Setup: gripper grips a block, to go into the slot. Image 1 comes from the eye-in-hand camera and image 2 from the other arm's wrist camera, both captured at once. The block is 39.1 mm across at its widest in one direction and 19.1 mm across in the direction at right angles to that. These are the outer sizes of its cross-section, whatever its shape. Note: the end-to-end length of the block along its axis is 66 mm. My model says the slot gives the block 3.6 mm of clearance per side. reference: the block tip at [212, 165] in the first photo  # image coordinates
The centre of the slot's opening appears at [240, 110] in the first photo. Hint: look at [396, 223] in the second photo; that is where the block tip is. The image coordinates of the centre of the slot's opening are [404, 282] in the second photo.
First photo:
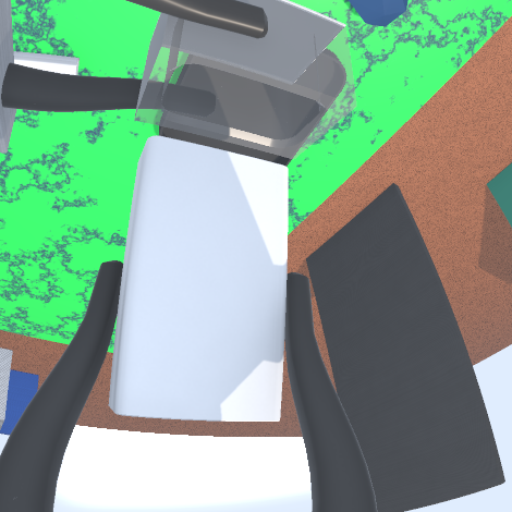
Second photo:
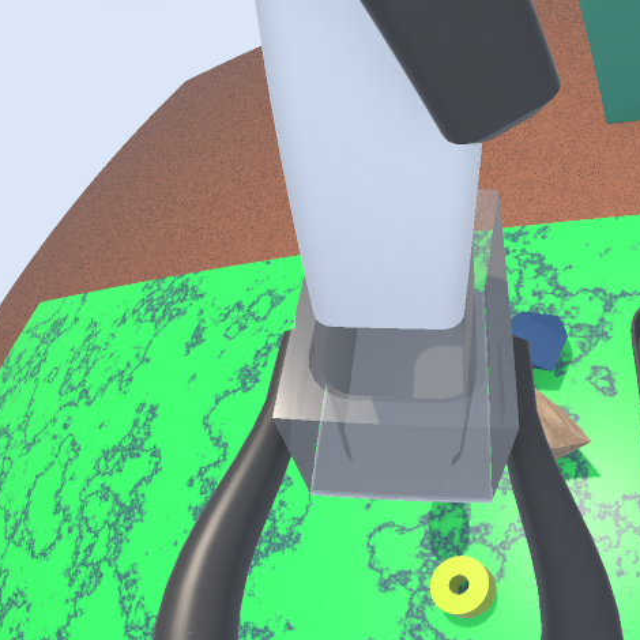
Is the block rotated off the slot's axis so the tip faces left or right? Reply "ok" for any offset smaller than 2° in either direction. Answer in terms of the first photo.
ok

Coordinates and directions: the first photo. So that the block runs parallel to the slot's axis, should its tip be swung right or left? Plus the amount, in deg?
0°
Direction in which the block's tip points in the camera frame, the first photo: [0.07, -0.95, 0.29]

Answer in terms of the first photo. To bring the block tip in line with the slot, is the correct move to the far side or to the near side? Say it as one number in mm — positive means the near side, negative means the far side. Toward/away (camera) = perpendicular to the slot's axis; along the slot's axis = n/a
-3.0

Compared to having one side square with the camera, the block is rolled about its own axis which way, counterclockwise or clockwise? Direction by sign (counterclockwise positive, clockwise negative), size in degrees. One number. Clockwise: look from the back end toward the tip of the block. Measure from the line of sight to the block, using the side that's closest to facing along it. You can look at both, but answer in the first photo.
-17
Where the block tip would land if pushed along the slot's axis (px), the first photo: [217, 103]
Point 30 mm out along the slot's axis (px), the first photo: [235, 200]

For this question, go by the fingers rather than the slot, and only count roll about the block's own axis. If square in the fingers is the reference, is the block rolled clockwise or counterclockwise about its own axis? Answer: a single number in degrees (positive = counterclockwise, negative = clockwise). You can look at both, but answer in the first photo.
-20
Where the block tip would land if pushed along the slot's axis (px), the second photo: [399, 314]
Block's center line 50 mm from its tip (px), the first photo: [197, 352]
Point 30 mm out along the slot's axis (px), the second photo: [402, 145]

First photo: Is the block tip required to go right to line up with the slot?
Yes

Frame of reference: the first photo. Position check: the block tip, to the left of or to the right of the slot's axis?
Left
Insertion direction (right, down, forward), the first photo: [0.07, -0.95, 0.29]
